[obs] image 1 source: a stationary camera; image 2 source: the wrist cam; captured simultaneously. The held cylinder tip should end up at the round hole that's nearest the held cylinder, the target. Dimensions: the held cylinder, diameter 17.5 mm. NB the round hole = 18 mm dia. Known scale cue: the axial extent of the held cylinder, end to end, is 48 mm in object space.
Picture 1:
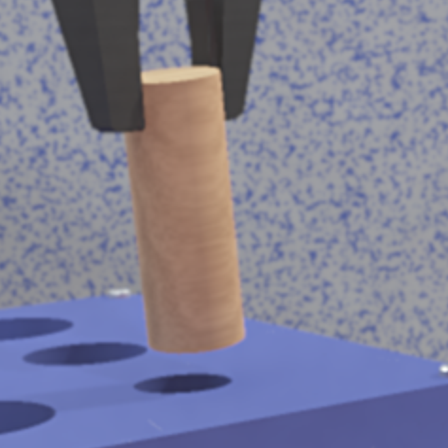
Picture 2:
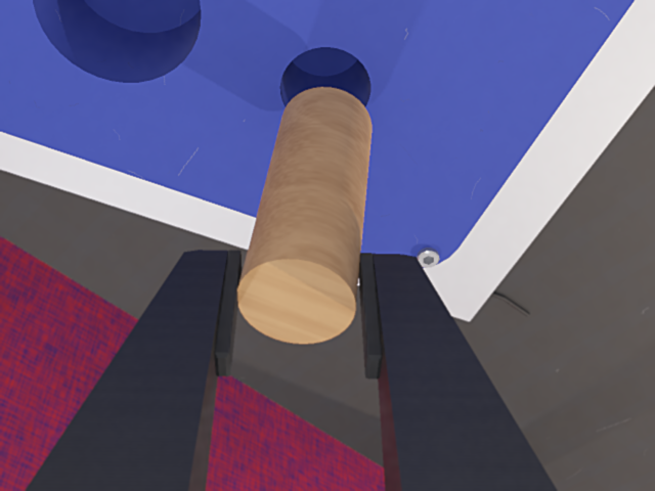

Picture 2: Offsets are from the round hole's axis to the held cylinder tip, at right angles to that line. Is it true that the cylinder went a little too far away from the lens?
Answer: Yes
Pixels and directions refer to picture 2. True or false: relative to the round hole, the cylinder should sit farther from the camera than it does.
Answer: False
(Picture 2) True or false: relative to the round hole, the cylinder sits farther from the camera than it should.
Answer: True
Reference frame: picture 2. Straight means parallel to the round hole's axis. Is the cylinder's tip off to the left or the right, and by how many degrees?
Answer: The right, 6°
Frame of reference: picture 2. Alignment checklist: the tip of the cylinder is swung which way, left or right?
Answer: right
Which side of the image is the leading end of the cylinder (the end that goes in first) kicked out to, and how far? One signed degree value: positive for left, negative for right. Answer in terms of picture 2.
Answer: -6°
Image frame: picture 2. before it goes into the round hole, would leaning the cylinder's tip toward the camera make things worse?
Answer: yes
